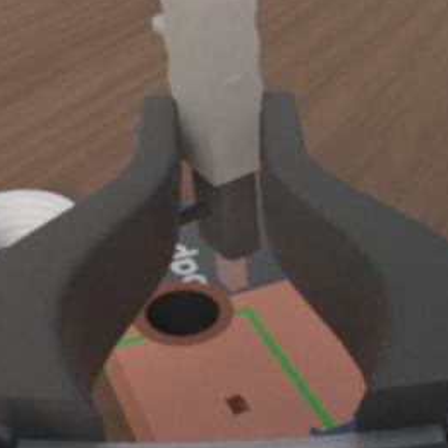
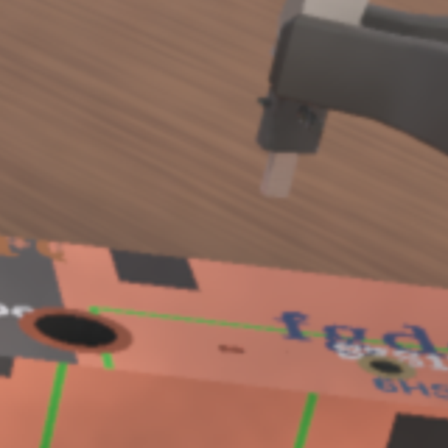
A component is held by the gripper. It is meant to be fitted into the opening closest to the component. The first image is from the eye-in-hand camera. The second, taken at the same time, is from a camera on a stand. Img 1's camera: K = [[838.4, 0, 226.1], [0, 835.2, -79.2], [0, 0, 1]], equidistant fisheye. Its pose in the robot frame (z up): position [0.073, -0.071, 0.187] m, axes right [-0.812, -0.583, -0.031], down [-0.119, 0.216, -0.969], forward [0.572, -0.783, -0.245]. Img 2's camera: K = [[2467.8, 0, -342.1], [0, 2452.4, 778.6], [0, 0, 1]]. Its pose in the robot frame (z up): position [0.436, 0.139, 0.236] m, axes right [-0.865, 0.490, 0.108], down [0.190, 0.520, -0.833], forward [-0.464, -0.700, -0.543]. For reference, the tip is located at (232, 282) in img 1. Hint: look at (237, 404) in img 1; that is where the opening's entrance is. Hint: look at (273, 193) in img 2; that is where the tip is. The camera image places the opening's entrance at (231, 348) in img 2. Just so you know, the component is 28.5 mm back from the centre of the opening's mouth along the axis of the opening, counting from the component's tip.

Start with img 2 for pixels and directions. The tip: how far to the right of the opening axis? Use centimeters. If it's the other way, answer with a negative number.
0.0

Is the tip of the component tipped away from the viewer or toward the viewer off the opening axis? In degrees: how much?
away, 2.5°

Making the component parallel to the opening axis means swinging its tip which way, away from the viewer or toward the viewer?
toward

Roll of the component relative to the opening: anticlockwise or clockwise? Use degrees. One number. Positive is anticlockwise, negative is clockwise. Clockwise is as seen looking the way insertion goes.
9.6

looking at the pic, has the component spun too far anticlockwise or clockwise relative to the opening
anticlockwise

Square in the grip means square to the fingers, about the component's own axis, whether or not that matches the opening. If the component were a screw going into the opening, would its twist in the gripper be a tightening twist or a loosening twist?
It would be a loosening twist of 30.5 degrees.
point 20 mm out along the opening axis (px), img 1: (234, 321)
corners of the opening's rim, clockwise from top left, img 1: (224, 398), (240, 393), (250, 409), (234, 415)
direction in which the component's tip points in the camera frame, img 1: [0.07, 0.96, 0.26]
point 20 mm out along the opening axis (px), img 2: (258, 240)
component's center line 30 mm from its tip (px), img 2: (320, 19)
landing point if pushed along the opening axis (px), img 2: (233, 349)
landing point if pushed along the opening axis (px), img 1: (237, 406)
